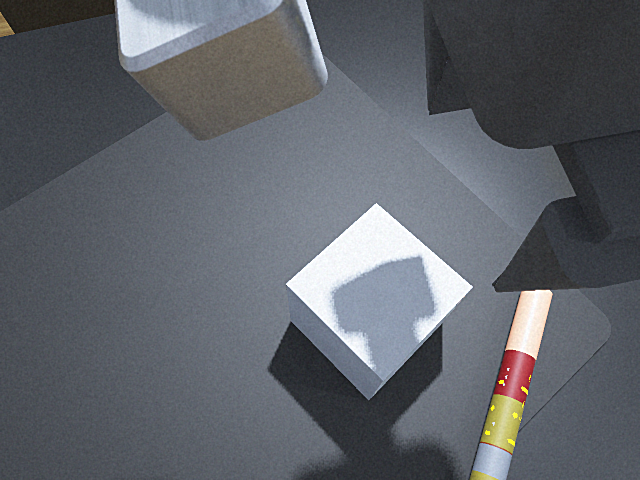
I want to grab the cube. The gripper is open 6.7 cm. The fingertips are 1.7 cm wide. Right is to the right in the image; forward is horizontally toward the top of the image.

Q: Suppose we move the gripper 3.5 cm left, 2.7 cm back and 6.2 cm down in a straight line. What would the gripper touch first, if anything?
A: Nothing
